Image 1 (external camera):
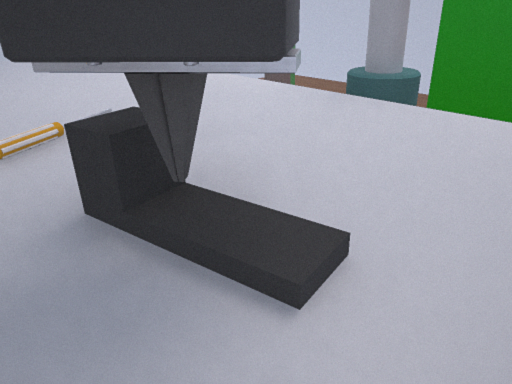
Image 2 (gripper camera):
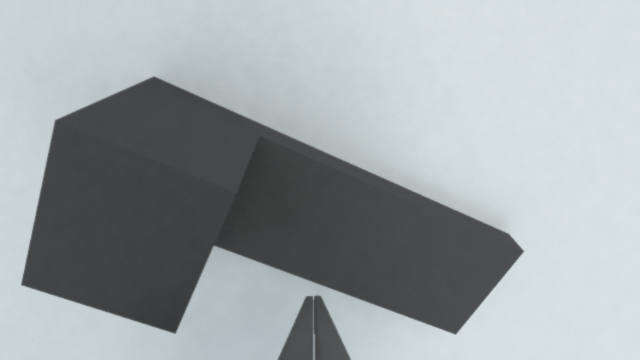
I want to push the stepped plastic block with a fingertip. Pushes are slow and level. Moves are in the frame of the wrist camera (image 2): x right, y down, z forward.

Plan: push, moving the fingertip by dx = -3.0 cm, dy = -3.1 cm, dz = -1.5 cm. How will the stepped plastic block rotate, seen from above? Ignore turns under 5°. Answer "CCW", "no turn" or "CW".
no turn

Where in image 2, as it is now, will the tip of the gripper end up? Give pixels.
[194, 199]

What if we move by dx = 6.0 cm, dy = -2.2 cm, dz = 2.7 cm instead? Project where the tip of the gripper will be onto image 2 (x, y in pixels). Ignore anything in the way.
[480, 219]

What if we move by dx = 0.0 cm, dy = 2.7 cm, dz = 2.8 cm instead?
[314, 352]

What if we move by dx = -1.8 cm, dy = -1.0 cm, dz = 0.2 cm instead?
[252, 267]
